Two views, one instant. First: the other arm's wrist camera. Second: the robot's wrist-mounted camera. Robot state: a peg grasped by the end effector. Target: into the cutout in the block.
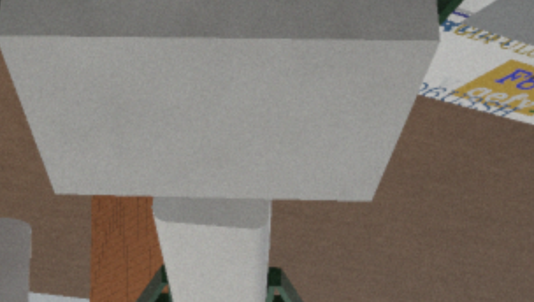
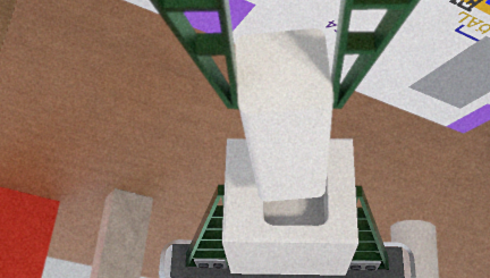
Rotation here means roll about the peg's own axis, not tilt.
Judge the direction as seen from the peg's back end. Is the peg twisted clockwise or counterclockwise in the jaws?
Counterclockwise

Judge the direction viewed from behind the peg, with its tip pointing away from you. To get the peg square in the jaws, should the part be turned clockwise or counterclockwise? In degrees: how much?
Clockwise, 4.6°

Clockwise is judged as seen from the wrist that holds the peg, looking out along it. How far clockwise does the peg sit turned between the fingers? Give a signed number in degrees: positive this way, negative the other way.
-4.6

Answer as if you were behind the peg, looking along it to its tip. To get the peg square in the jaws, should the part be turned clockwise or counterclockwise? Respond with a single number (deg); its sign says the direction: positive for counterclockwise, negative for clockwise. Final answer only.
-4.6
